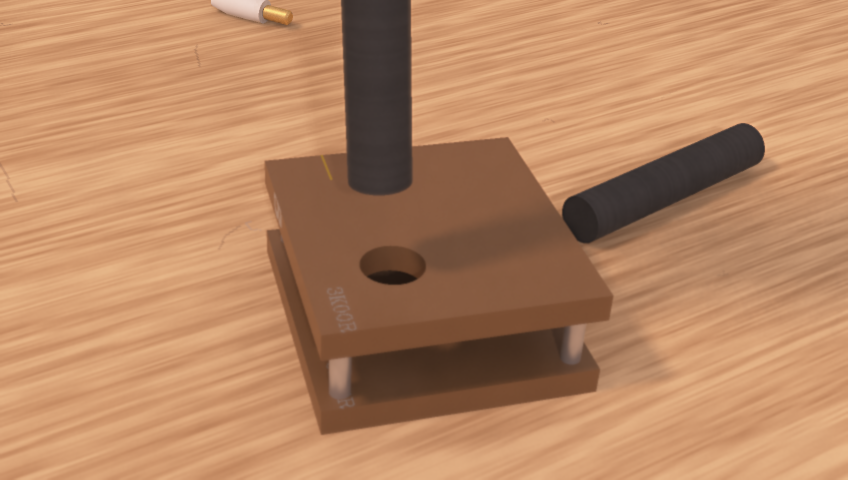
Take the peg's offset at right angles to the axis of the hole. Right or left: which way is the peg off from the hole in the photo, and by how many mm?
Left, 4 mm
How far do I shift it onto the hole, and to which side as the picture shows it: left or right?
4 mm to the right
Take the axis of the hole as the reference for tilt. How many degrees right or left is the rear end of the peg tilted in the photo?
3° left.
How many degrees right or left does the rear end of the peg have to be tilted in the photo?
3° right.
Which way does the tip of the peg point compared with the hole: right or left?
Right
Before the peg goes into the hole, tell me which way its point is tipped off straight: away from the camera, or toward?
Toward
